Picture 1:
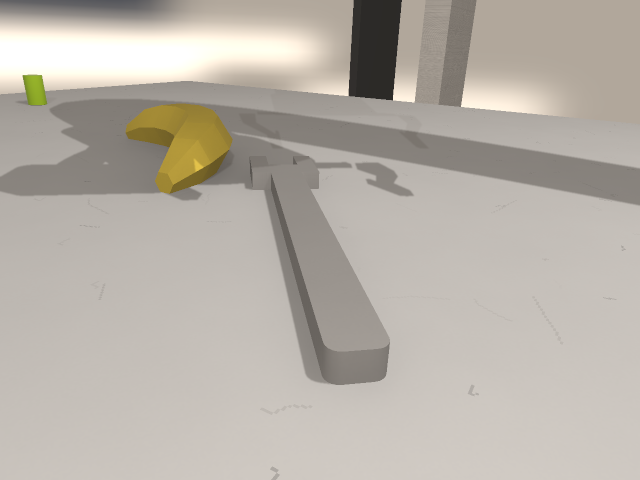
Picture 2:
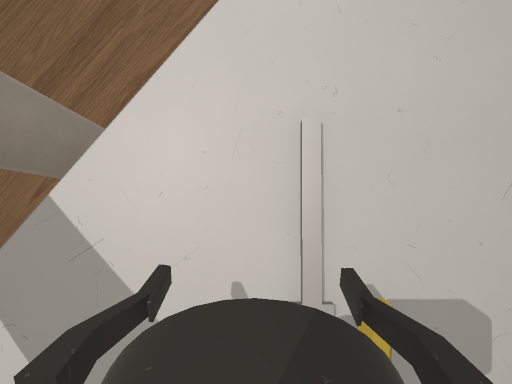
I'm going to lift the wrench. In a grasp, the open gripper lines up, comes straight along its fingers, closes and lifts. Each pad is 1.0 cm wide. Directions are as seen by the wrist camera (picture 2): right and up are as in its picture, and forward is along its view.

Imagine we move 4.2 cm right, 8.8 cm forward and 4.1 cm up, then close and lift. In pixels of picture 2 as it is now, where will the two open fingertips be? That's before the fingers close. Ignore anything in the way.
(255, 191) and (364, 193)

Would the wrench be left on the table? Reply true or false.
false

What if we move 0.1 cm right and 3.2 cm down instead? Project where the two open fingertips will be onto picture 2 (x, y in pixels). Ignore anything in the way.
(174, 338) and (342, 341)

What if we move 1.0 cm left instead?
(151, 273) and (319, 276)

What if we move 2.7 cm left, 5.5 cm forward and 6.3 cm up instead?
(152, 158) and (277, 160)

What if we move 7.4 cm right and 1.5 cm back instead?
(325, 282) and (511, 285)

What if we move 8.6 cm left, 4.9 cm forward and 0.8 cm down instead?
(58, 266) and (187, 269)

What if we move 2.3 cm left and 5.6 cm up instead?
(124, 161) and (293, 163)

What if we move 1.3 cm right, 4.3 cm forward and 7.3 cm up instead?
(209, 141) and (342, 143)

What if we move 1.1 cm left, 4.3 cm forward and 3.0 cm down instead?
(172, 303) and (305, 306)
